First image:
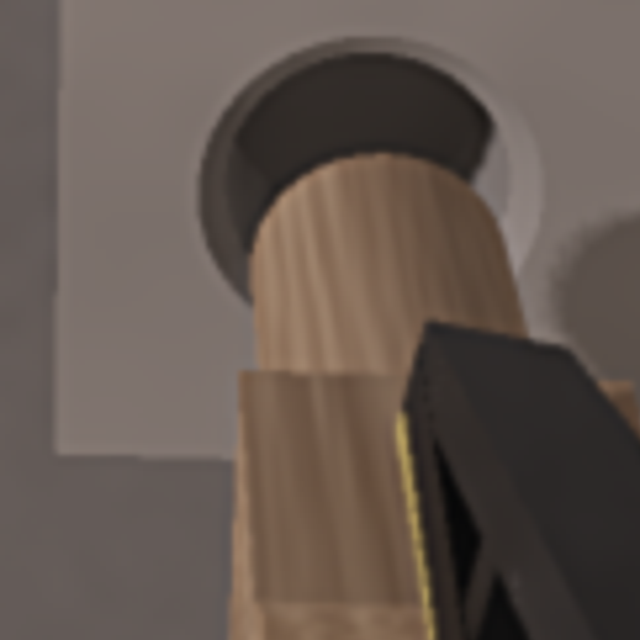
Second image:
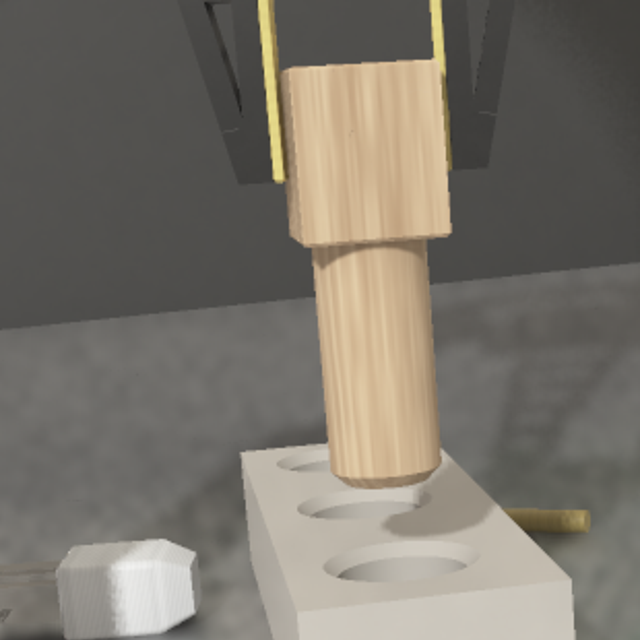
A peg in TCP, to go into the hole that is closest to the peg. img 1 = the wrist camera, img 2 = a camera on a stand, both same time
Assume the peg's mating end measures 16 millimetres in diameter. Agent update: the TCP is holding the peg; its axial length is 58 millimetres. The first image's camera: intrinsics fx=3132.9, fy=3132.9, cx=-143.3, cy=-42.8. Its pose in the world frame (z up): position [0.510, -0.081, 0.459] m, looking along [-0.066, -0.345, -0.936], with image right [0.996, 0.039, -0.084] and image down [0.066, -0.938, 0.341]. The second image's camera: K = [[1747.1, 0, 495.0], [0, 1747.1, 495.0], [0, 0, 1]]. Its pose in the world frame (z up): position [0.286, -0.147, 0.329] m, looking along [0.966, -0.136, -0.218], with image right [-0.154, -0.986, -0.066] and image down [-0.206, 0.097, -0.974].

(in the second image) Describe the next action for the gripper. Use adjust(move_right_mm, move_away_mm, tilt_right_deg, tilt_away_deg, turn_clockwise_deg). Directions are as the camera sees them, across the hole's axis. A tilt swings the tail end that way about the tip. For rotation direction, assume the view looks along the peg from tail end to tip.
adjust(1.1, 0.6, 0, 0, 0)

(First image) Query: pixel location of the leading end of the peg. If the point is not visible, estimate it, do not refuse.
(377, 257)

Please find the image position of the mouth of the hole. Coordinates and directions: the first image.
(369, 195)

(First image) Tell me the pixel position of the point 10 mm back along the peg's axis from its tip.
(388, 329)

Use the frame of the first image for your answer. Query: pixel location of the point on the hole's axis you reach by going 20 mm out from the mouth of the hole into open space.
(391, 330)

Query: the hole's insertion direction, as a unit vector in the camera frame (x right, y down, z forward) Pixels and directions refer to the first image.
[0.08, -0.34, 0.94]

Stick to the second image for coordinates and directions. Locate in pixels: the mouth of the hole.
(401, 560)

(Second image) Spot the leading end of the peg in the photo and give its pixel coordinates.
(387, 479)

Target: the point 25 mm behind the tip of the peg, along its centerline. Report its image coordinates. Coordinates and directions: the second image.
(373, 306)

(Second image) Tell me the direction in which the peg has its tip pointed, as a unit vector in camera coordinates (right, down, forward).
[0.06, 0.97, 0.22]

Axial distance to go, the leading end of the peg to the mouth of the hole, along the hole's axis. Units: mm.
12 mm

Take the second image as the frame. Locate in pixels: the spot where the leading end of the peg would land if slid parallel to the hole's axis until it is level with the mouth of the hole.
(393, 562)

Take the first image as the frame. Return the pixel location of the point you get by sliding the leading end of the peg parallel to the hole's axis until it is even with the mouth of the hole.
(364, 178)
